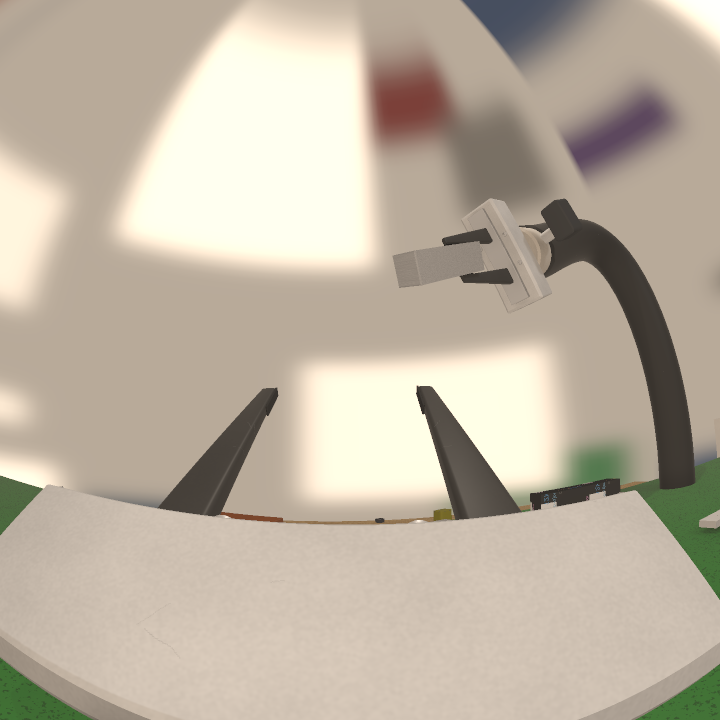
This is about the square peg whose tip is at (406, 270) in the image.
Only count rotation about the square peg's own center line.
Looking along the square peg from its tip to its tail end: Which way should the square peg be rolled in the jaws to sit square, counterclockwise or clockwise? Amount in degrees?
21° counterclockwise
